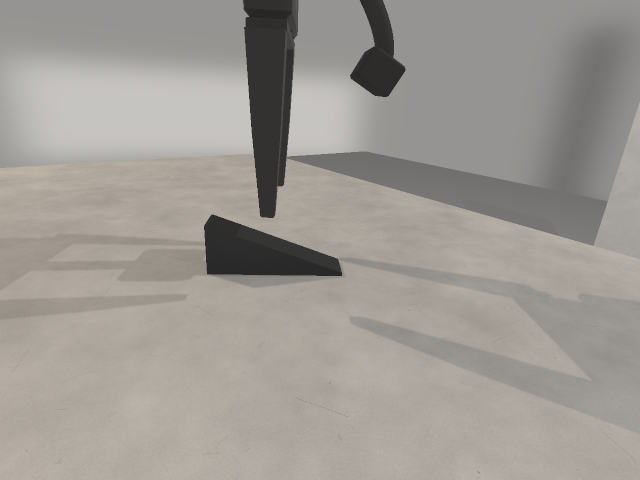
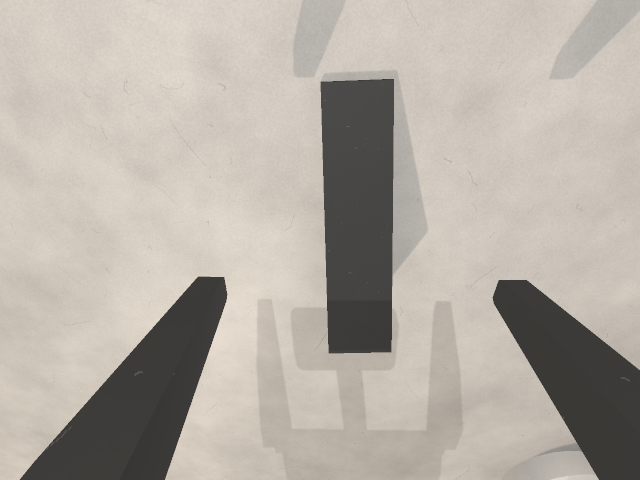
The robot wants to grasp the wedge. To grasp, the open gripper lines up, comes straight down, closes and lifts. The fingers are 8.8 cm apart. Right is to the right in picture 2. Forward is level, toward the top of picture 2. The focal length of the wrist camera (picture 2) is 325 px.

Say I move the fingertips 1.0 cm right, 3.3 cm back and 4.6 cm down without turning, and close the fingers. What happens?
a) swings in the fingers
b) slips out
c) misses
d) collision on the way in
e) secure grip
e
